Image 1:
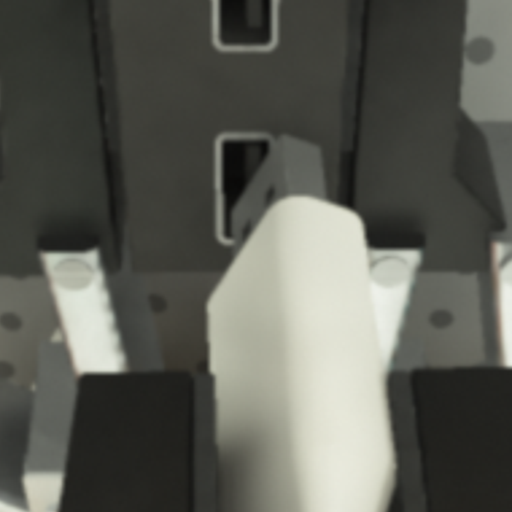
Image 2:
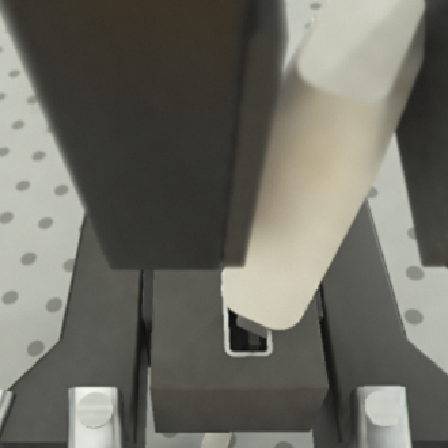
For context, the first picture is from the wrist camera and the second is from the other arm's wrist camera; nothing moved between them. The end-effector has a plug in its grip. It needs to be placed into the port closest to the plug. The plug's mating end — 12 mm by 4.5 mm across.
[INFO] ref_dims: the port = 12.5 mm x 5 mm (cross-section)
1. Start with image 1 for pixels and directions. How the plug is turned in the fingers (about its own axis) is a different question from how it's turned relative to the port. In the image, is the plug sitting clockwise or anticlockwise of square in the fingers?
clockwise
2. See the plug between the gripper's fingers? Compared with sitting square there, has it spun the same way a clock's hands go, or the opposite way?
It has spun the same way as a clock's hands, by 25.6°.
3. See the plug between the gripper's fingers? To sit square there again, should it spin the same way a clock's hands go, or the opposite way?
It should spin the opposite way to a clock's hands, by 25.6°.
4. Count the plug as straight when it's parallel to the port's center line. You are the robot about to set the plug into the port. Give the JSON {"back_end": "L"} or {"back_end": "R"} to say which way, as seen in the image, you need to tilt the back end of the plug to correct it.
{"back_end": "L"}
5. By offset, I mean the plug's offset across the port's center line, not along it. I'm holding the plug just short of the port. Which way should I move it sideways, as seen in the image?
Left.
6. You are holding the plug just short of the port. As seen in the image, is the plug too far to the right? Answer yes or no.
Yes
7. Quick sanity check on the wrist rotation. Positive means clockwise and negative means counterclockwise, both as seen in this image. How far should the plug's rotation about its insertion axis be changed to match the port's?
-25.5°
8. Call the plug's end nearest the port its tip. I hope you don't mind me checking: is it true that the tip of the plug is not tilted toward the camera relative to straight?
No
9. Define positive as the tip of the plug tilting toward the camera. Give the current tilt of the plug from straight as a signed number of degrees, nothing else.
8.6
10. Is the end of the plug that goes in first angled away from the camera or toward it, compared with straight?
toward
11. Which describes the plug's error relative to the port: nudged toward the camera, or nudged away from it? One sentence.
It's nudged toward the camera.
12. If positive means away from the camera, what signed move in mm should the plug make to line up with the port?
+2 mm
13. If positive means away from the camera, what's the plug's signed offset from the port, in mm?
-2 mm
